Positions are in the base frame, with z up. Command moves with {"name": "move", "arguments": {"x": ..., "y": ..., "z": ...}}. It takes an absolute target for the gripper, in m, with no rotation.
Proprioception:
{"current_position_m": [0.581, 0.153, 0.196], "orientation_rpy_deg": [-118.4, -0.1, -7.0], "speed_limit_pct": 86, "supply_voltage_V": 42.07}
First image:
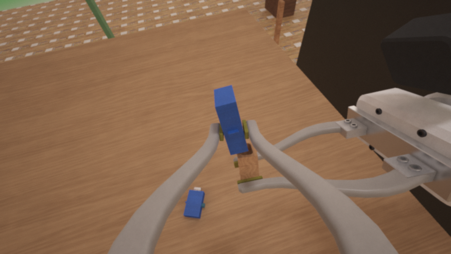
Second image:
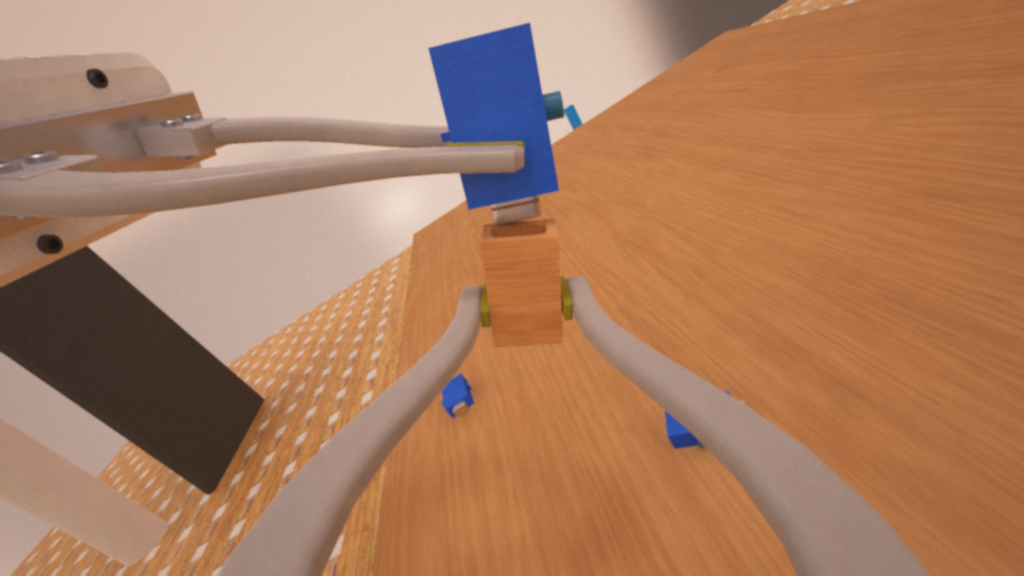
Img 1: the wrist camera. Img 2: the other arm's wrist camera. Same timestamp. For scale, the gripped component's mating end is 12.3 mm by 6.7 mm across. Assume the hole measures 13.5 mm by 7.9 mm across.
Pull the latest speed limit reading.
86%

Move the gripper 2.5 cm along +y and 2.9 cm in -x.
{"name": "move", "arguments": {"x": 0.552, "y": 0.178, "z": 0.196}}
